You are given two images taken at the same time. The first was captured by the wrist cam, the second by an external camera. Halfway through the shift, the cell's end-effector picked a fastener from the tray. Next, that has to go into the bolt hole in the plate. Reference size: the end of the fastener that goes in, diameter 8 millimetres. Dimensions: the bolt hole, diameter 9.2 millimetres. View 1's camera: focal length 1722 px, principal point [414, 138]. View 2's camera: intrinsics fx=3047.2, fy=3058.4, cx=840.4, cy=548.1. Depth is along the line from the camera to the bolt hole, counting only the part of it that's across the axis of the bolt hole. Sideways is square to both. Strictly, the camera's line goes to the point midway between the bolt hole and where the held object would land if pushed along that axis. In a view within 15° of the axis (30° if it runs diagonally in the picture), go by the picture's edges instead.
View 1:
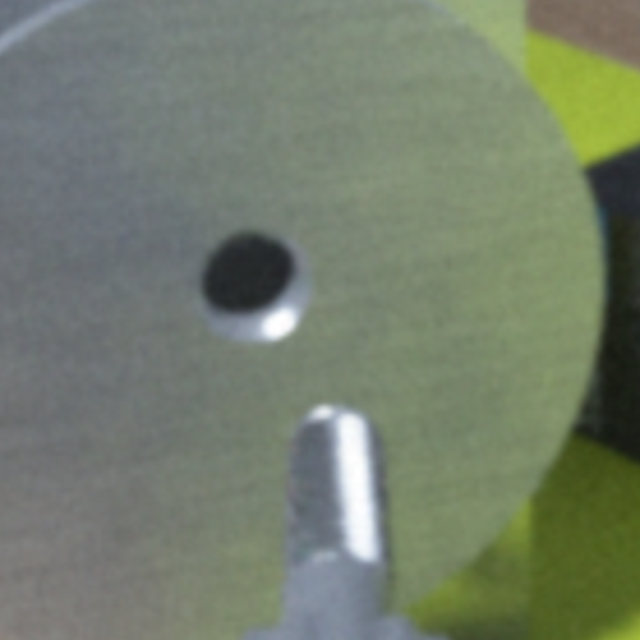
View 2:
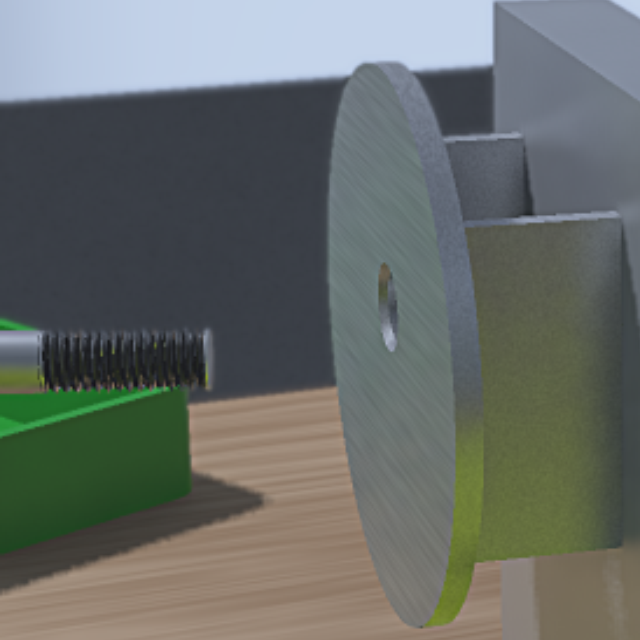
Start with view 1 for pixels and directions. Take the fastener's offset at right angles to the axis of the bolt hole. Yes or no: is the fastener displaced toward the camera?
No
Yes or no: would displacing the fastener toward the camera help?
Yes
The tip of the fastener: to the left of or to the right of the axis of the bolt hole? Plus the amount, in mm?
right, 0.1 mm
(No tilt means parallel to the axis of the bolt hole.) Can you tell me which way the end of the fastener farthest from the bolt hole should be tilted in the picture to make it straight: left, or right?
Right
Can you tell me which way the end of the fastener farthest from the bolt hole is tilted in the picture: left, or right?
Left
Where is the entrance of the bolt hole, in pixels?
[253, 286]
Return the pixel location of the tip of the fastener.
[336, 447]
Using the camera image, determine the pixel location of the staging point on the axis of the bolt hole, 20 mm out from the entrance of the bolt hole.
[304, 386]
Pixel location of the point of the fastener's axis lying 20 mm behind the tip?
[338, 596]
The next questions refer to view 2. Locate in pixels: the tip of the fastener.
[211, 359]
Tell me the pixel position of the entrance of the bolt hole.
[387, 307]
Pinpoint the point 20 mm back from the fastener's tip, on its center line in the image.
[46, 361]
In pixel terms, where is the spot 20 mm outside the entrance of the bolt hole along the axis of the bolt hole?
[229, 319]
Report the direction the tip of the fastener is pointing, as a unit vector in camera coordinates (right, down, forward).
[0.99, -0.02, 0.12]
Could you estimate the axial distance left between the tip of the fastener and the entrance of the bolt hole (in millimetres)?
22.8 mm
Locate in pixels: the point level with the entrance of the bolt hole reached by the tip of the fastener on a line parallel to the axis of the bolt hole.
[391, 345]
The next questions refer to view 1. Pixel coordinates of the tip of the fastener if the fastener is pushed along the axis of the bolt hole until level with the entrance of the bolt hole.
[275, 326]
